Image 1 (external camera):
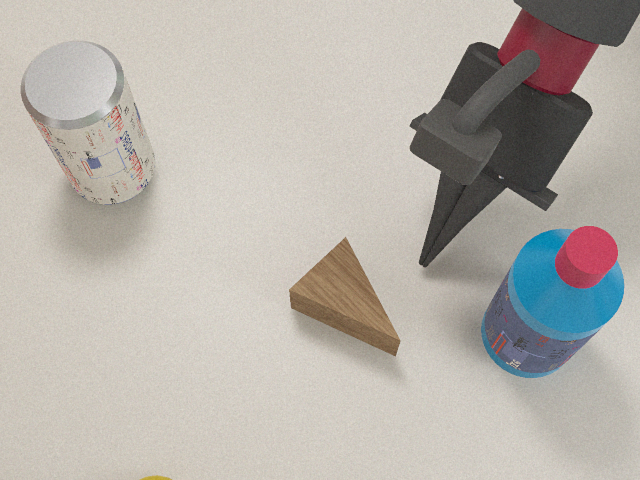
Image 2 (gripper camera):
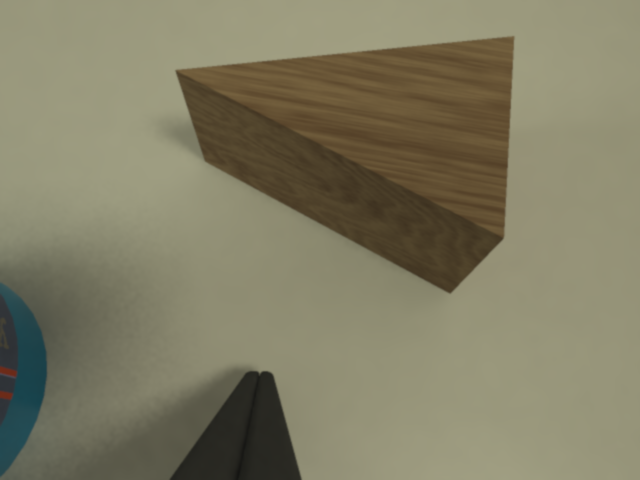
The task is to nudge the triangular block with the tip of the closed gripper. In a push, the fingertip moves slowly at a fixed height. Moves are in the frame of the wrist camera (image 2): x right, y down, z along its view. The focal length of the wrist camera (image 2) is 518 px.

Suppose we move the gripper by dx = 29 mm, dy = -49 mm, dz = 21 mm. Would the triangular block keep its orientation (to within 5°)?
Yes.
